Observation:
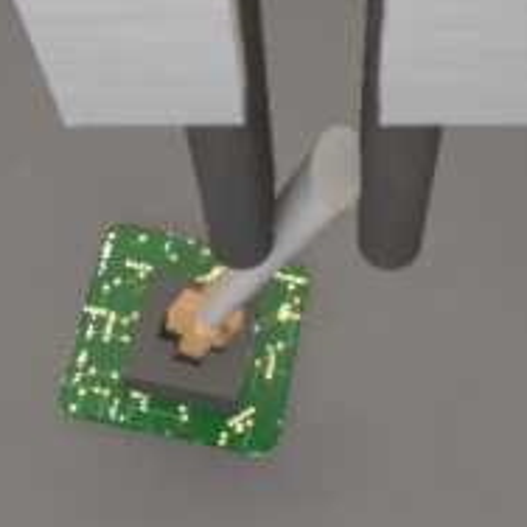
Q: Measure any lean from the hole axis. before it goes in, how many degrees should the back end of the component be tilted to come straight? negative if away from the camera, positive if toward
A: +2°

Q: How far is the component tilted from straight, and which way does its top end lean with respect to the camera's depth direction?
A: 2 degrees, top end away from the camera

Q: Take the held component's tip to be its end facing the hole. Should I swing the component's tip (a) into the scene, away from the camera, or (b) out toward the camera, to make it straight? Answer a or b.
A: a

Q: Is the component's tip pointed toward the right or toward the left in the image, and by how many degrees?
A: Toward the left, 15°

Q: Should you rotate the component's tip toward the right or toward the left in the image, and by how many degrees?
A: Toward the right, 15°

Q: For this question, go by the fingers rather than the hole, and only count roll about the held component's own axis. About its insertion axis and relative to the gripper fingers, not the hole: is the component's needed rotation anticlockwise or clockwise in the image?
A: anticlockwise

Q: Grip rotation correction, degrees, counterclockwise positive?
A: +11°

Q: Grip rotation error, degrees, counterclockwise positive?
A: -11°
